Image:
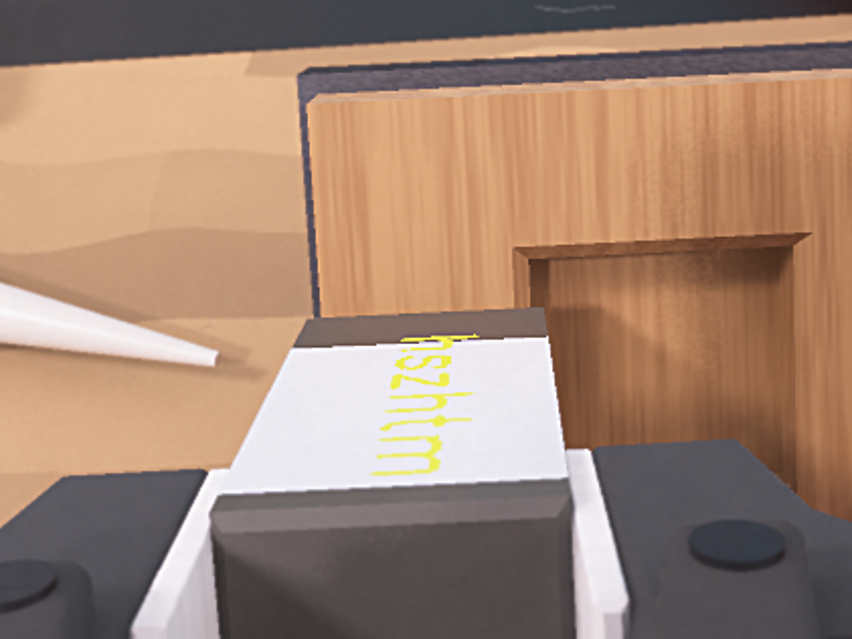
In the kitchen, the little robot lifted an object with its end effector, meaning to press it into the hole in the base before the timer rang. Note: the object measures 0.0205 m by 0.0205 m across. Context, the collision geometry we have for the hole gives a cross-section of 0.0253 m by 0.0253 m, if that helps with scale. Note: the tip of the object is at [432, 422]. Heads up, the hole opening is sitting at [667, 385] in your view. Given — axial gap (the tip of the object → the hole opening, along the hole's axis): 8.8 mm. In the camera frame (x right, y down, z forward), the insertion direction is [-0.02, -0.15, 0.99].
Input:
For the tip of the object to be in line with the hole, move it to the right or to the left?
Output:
right

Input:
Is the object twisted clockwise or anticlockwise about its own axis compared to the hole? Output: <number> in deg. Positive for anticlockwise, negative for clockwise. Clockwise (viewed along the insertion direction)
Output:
0

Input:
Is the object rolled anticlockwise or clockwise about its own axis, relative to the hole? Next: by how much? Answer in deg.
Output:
0°

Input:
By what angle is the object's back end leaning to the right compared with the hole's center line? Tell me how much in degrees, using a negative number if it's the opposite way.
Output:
-1

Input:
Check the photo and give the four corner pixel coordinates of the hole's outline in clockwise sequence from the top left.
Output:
[529, 263], [797, 249], [801, 504], [540, 518]

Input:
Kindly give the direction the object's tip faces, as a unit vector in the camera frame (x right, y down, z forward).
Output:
[-0.01, -0.15, 0.99]

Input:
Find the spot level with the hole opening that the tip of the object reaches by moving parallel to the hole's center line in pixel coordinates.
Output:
[435, 389]

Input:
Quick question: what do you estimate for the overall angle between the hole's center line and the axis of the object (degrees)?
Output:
1°
